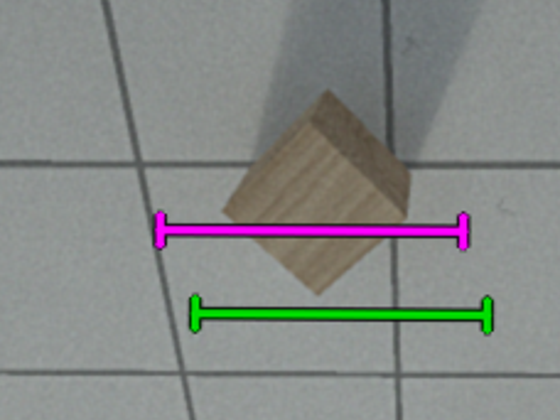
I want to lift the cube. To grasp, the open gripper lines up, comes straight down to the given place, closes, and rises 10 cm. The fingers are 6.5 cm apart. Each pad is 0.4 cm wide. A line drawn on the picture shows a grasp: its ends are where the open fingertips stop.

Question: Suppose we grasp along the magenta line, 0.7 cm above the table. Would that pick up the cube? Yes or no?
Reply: No
